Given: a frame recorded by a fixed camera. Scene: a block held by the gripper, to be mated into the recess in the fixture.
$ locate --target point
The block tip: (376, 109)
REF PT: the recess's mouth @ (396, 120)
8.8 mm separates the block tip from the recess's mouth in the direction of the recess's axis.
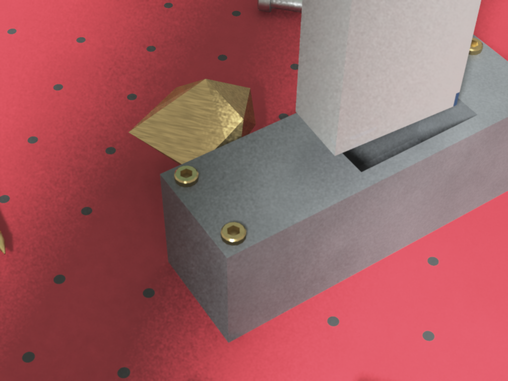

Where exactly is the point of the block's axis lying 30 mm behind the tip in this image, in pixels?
(388, 26)

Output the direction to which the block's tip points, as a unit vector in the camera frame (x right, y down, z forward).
[-0.02, 0.67, 0.74]

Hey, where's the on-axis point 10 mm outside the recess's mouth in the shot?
(401, 95)

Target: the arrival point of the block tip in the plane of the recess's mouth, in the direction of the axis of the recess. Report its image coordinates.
(373, 131)

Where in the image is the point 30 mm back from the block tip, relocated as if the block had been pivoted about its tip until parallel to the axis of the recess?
(388, 26)

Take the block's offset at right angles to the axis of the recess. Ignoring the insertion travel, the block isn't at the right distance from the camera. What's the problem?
It's too close to the camera.

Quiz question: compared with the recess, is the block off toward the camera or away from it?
Toward it

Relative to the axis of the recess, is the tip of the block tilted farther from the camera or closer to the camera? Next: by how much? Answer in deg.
0°

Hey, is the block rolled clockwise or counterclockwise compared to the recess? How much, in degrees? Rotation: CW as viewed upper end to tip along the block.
clockwise, 3°

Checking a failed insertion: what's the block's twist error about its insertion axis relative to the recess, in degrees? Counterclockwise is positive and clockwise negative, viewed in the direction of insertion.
-3°

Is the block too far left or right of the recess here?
left

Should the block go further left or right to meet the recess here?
right
